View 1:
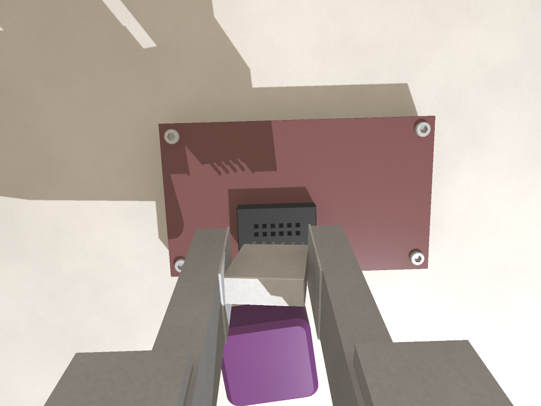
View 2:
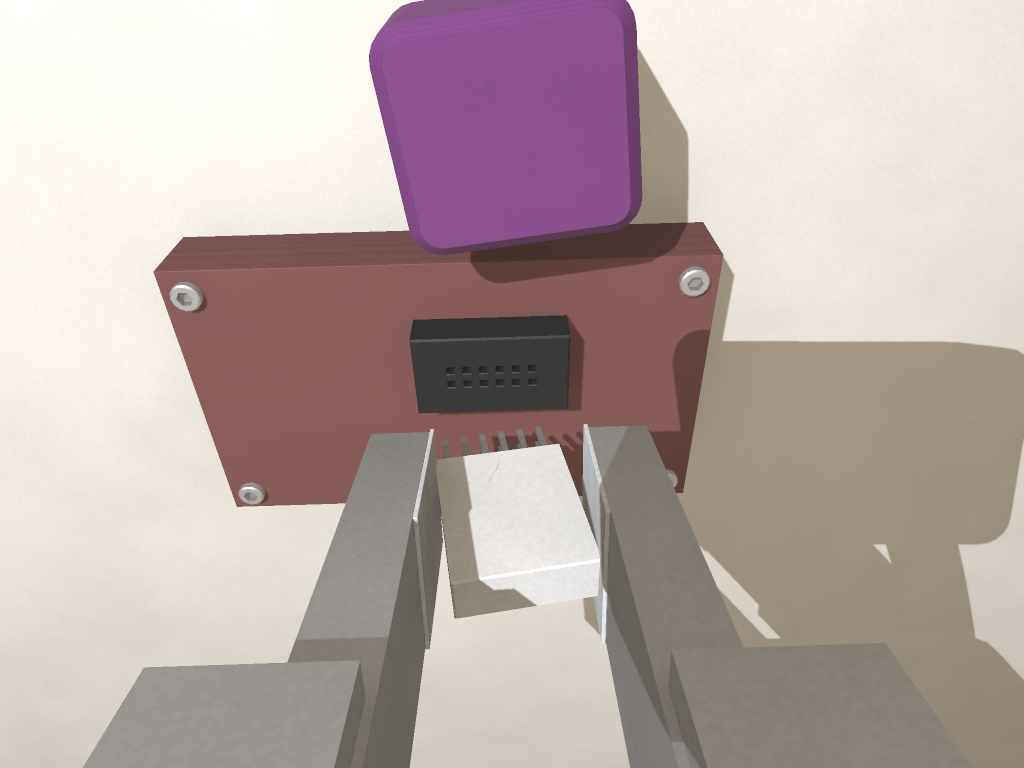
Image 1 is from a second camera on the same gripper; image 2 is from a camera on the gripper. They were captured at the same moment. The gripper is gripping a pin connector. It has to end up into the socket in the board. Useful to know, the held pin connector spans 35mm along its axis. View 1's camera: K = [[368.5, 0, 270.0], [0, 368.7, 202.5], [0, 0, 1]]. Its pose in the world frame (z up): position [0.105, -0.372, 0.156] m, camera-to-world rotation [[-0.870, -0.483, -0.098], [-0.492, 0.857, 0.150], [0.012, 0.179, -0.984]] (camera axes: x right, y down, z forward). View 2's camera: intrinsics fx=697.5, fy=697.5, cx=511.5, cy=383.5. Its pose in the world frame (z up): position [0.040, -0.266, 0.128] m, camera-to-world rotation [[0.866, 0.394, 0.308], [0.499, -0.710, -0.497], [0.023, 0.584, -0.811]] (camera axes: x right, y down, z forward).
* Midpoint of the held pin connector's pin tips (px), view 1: (278, 247)
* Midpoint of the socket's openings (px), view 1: (277, 229)
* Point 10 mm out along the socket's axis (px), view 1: (277, 236)
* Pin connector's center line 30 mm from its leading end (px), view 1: (266, 283)
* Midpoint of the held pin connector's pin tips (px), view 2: (491, 442)
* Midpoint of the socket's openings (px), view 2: (491, 376)
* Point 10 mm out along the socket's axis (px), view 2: (491, 405)
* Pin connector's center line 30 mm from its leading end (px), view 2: (521, 563)
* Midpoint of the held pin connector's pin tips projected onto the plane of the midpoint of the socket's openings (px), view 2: (491, 373)
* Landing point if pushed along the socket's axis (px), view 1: (276, 231)
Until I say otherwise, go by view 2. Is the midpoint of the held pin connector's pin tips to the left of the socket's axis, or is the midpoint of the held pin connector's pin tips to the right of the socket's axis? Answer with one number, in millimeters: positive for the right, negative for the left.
0
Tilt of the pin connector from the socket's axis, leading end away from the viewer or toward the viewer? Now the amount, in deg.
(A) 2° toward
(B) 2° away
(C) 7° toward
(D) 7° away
B
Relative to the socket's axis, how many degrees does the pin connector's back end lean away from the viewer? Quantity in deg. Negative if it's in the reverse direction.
-2
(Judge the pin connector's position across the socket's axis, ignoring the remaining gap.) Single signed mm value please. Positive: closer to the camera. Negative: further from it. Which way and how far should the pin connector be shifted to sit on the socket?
-1
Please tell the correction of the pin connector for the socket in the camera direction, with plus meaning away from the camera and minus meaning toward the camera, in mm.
+1 mm
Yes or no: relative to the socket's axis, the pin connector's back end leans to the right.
Yes
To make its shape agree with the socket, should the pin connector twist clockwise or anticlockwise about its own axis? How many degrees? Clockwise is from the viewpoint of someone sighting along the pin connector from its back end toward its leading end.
0°
